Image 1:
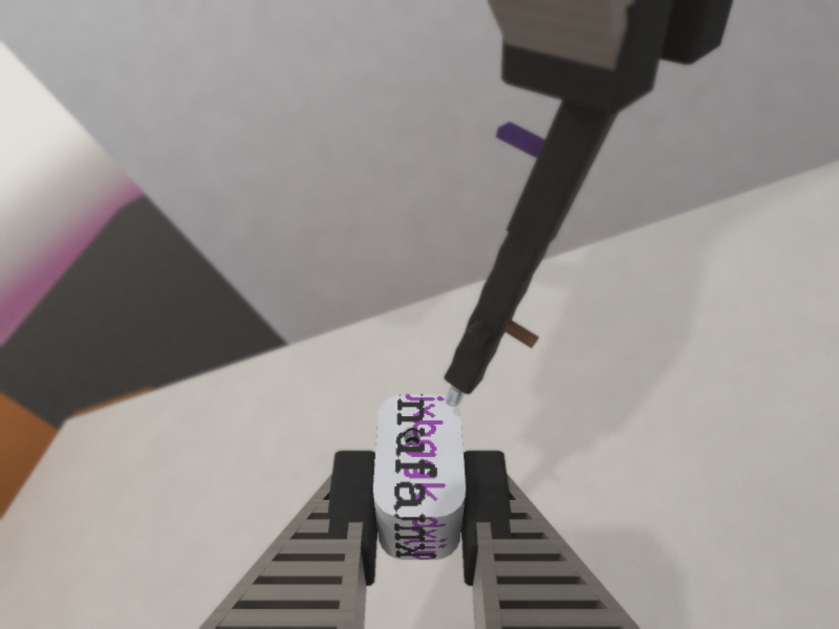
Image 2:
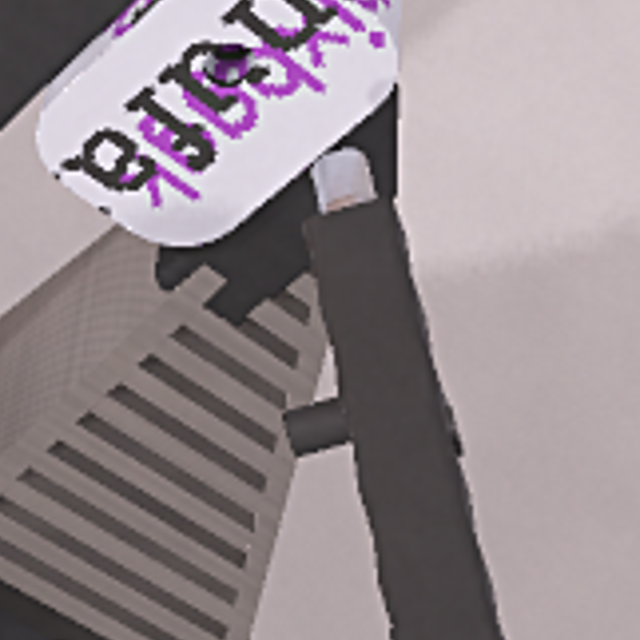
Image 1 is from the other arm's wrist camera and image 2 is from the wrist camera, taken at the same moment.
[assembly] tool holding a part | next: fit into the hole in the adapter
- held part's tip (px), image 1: (453, 399)
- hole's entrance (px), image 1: (412, 435)
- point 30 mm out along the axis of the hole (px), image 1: (410, 317)
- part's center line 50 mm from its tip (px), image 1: (572, 146)
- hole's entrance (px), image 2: (230, 67)
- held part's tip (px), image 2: (339, 164)
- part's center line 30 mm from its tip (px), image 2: (425, 538)
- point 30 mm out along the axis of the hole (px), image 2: (190, 376)
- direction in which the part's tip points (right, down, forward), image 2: [-0.23, -0.81, 0.53]
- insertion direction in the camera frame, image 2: [-0.04, -0.73, 0.69]
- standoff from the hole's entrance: 7 mm
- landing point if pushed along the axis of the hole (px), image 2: (343, 104)
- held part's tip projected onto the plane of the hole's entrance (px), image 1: (451, 421)
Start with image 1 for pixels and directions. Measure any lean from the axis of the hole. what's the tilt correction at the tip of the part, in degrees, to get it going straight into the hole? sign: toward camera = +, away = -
-2°
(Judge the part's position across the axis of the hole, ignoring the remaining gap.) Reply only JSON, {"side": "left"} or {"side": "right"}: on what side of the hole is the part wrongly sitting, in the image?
{"side": "right"}
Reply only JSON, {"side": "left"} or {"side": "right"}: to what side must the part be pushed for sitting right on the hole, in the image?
{"side": "left"}
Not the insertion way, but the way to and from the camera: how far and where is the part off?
3 mm too far from the camera
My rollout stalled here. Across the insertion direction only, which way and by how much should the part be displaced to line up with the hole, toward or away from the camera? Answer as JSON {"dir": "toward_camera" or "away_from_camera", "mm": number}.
{"dir": "toward_camera", "mm": 3}
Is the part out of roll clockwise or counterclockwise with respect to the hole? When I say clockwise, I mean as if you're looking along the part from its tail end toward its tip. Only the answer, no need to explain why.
clockwise
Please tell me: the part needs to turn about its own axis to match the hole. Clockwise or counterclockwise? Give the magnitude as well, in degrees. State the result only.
counterclockwise, 33°
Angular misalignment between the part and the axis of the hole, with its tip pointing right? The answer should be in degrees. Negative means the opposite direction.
-15
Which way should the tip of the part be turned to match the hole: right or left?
Right
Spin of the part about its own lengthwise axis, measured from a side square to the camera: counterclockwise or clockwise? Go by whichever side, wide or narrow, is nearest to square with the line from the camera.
clockwise
